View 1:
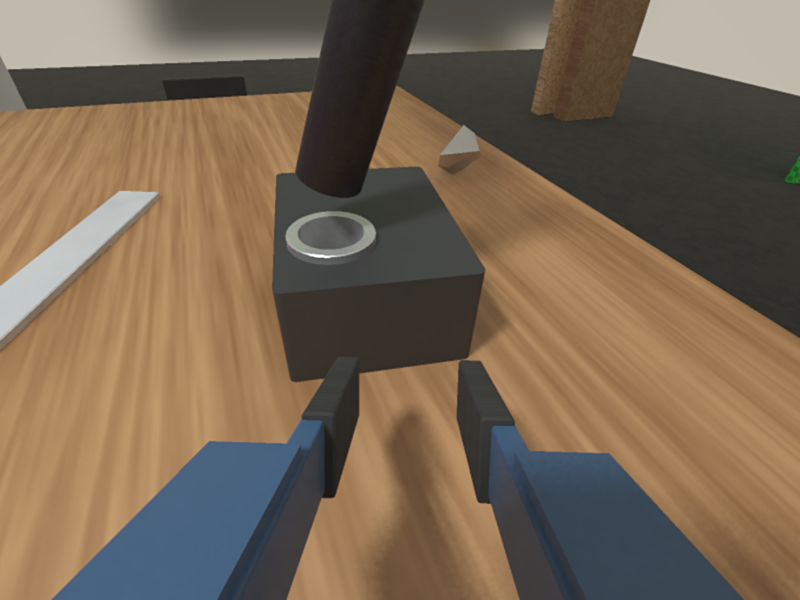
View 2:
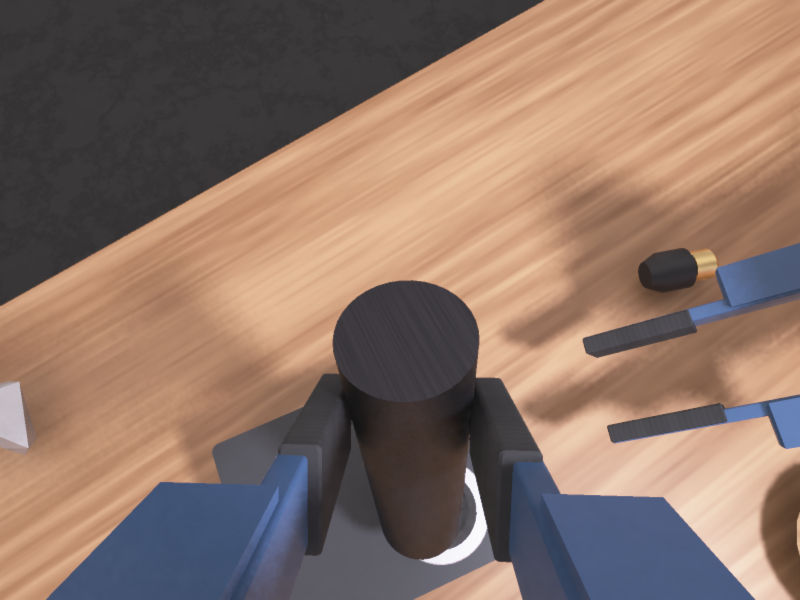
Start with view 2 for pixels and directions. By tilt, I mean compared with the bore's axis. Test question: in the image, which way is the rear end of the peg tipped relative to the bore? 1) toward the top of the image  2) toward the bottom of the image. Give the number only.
1
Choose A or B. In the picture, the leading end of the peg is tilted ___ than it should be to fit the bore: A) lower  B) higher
A
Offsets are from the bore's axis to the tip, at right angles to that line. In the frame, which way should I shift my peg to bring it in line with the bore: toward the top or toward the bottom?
top
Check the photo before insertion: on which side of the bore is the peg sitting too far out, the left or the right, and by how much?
The left, 7 mm
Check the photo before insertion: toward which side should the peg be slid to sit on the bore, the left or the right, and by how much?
The right, 7 mm
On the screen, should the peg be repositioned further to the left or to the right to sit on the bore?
It should be repositioned further to the right.
